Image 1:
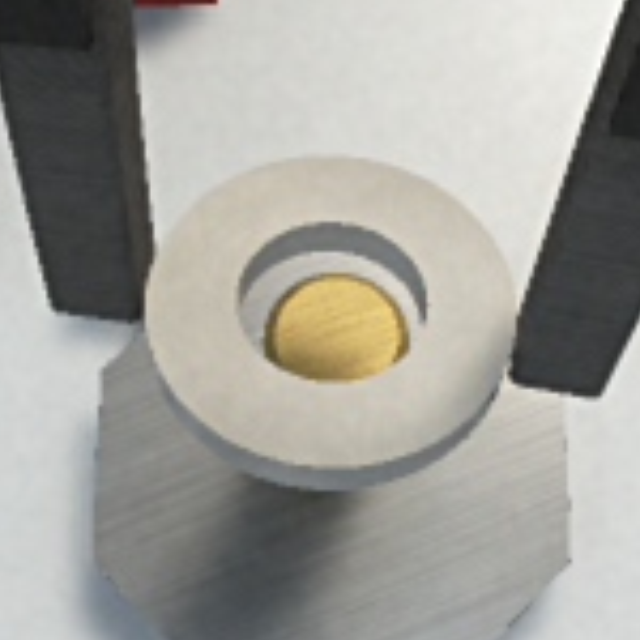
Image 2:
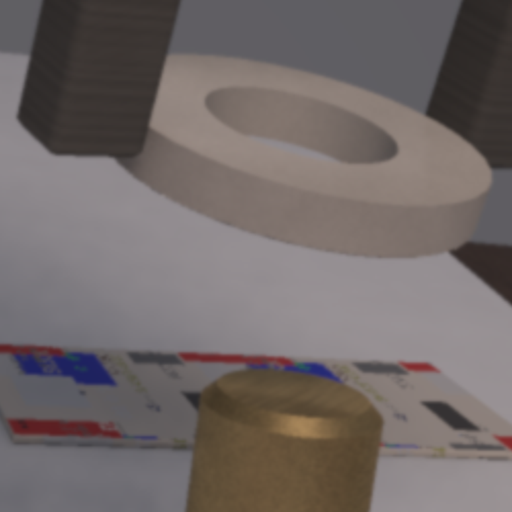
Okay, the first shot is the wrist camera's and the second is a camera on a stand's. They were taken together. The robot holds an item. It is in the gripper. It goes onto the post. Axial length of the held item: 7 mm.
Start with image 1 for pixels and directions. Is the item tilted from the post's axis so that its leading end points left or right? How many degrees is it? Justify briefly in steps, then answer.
Leading end at (329, 326)
10 mm back along its center line: (333, 287)
If it were straight, that would be at (331, 301)
The difference has a component of 0.3 px right
At about 7.44 px/mm, that's 0.3 / 7.44 = 0.0 mm
Its back end leans asin(0.0 / 10) = 0° that way
Answer: 0°
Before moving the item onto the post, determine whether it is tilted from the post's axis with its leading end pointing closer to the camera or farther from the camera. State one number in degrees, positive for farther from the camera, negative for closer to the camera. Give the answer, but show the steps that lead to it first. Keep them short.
Leading end at (329, 326)
10 mm back along its center line: (333, 287)
If it were straight, that would be at (331, 301)
The difference has a component of 14.4 px farther from the camera
At about 6.9 px/mm, that's 14.4 / 6.9 = 2.1 mm
Its back end leans asin(2.1 / 10) = 12° that way, so its leading end points closer to the camera
Answer: -12
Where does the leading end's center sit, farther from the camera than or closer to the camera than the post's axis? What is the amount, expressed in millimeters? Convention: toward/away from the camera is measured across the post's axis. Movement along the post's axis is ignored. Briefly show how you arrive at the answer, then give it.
Image 1: leading end at (329, 326), post at (336, 335)
Image 2: leading end at (286, 173), post at (293, 392)
Let g be the gap along the axis, d the offset away from image 1's camera, and s the offset to the right in image 1
s ≈ -1.2 mm
In image 1 it looks 1.2 mm out along the axis: 0.34 g + 0.94 d + 0.01 s = 1.2
In image 2 it looks 28.8 mm out along the axis: 0.96 g - 0.21 d - 0.2 s = 28.8
Solving: g = 27.8 mm, d = -8.8 mm
Answer: Closer, 8.8 mm
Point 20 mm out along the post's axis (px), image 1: (341, 291)
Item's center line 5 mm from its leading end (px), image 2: (296, 139)
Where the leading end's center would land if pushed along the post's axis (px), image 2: (259, 372)
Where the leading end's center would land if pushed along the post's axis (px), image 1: (324, 385)
